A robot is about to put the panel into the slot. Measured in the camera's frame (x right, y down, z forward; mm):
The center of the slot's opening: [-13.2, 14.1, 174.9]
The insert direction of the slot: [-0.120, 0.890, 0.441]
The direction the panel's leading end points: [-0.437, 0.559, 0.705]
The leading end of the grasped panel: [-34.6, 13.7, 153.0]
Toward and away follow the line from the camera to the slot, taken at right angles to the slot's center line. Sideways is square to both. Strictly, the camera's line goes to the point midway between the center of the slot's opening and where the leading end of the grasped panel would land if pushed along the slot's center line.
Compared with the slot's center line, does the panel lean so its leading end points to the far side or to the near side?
far side
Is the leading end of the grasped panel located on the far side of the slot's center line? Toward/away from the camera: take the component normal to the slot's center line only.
no
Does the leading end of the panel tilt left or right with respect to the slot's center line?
left
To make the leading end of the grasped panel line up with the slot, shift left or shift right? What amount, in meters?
right, 0.0242 m
